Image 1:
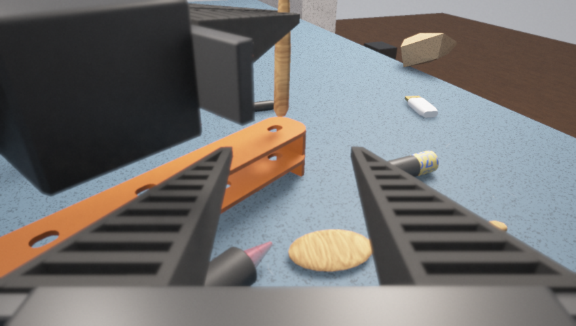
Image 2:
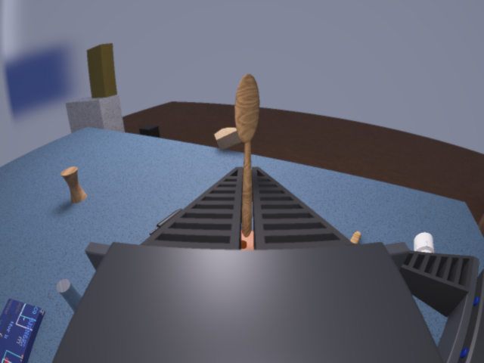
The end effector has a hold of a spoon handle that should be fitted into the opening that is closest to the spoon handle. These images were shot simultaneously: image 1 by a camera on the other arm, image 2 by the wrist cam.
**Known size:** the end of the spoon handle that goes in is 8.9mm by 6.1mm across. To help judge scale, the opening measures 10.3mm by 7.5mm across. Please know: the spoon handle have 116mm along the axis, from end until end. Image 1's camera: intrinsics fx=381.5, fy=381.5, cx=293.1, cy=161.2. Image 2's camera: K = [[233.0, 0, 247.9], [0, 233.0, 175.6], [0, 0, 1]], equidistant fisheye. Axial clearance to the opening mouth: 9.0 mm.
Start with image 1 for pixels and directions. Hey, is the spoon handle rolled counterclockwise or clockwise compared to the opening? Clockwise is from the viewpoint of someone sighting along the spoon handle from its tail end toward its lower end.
Clockwise
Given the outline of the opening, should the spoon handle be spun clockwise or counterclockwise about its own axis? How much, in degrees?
30 degrees counterclockwise
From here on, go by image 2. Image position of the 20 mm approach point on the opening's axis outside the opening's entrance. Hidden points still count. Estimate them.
(241, 225)
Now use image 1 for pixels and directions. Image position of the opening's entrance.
(274, 128)
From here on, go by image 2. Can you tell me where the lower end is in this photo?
(246, 235)
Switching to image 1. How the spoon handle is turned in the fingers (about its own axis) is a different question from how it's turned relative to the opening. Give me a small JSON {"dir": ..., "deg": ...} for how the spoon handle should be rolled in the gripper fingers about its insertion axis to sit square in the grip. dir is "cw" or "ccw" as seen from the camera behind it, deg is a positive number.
{"dir": "ccw", "deg": 30}
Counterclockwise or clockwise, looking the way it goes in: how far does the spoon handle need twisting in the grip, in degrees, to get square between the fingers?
counterclockwise, 30 degrees
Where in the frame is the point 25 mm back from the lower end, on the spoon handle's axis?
(282, 73)
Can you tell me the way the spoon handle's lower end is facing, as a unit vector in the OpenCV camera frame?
[-0.04, 0.86, 0.50]
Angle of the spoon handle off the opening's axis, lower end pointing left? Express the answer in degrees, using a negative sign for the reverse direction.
1
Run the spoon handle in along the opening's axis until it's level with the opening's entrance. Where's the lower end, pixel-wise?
(280, 129)
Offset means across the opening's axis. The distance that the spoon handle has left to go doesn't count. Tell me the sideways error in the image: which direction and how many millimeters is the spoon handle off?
Right, 3.6 mm
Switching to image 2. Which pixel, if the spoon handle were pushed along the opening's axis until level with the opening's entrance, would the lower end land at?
(246, 243)
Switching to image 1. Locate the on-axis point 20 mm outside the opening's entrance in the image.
(274, 96)
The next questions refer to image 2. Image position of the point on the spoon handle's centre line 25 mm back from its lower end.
(247, 209)
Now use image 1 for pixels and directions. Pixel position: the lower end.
(281, 115)
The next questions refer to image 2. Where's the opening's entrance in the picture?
(242, 244)
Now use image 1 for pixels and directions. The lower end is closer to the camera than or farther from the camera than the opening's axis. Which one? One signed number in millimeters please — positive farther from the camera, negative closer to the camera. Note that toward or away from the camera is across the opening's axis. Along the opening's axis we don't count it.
-1.4
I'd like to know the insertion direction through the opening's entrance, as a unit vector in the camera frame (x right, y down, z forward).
[-0.02, 0.86, 0.51]
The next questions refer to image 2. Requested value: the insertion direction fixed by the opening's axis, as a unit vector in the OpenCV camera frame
[0.00, 0.88, 0.47]
